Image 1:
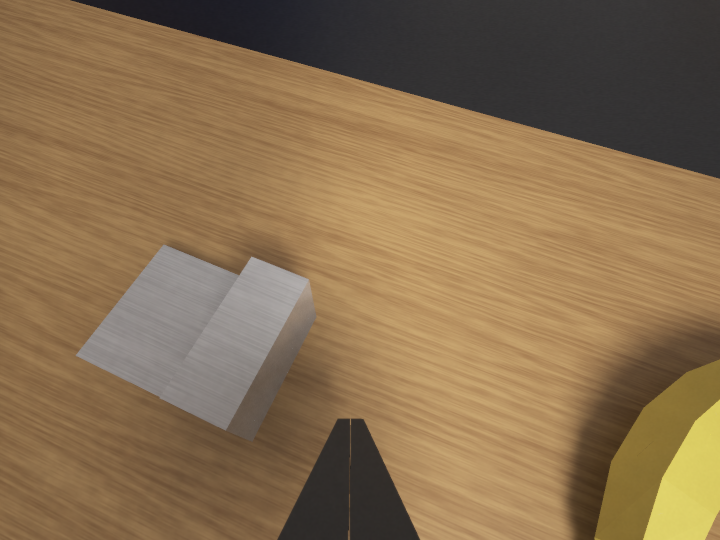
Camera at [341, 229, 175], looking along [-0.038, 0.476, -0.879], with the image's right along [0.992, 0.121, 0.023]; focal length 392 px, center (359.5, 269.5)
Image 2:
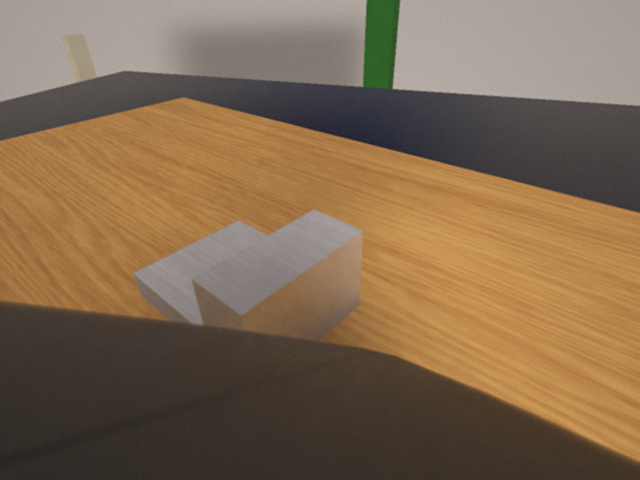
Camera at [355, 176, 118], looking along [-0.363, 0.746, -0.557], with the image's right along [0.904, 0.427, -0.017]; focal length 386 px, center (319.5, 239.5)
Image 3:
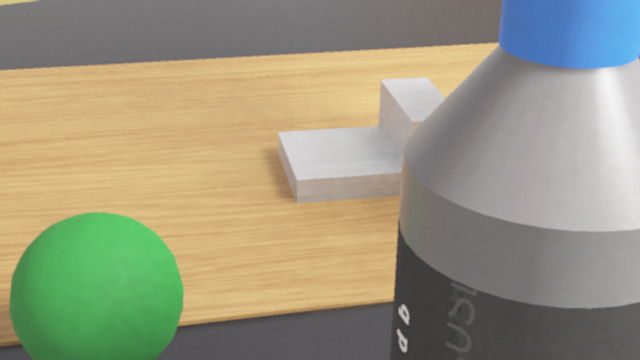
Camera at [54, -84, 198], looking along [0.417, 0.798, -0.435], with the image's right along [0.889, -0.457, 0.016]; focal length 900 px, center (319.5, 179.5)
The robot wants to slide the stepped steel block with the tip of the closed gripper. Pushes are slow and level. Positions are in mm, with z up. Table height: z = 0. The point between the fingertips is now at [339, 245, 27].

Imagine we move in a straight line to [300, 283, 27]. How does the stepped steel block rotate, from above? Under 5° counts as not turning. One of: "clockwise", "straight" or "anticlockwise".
anticlockwise

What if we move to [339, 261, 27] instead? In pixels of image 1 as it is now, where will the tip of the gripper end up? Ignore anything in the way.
[356, 382]

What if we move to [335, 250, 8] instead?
[342, 420]
